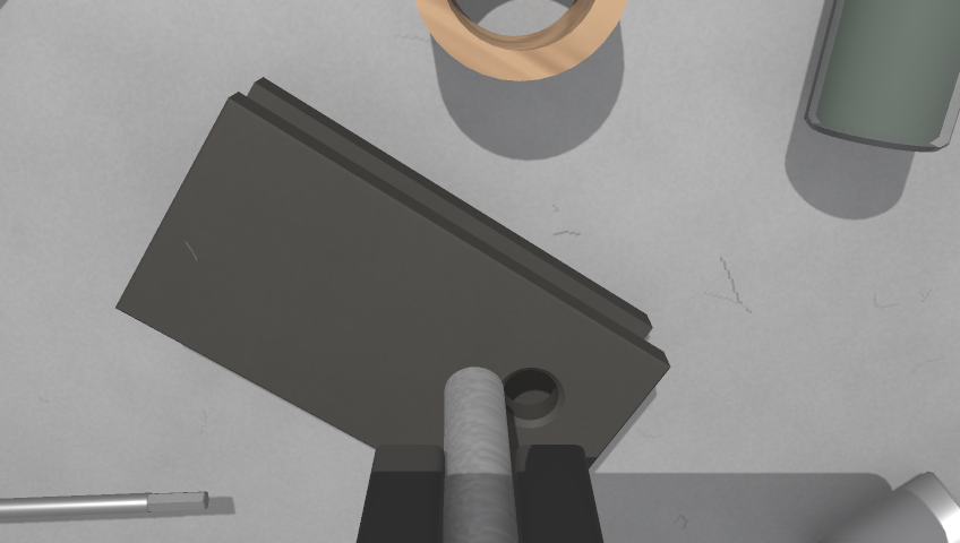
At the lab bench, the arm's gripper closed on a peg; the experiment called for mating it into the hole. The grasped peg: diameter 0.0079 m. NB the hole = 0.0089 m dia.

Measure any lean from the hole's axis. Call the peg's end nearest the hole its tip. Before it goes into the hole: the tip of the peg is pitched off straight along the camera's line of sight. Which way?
Toward the lens
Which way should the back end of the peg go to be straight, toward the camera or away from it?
Toward the camera, by 7°.
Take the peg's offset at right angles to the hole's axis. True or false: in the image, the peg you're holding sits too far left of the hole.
True
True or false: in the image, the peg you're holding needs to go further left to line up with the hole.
False
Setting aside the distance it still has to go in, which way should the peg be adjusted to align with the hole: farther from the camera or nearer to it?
Farther
